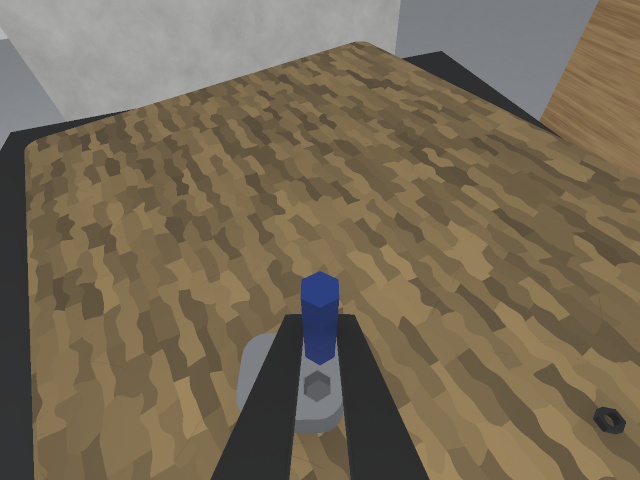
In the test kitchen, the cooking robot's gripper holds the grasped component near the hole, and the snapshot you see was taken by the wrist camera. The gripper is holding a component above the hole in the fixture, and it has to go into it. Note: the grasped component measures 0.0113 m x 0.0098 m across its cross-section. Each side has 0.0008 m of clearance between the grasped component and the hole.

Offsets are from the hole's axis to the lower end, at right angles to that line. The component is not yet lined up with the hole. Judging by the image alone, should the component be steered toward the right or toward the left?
Toward the left
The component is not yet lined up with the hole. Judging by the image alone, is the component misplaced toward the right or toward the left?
Toward the right
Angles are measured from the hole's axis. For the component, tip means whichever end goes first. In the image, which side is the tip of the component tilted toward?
Left
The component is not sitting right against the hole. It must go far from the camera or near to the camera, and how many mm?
Far from the camera, by 1.3 mm.
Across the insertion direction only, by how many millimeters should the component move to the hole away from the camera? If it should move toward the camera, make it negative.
+1.3 mm
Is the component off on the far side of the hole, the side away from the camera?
No
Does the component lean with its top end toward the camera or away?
away
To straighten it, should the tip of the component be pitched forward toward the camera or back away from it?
The tip should be pitched back away from the camera.
